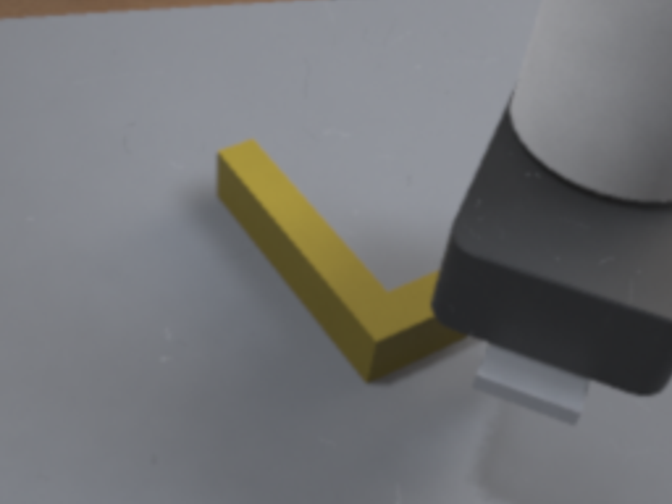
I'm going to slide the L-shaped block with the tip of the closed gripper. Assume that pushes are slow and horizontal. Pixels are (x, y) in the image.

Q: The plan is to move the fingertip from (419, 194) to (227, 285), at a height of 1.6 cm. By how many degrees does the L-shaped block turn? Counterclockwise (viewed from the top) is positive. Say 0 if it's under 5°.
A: 36
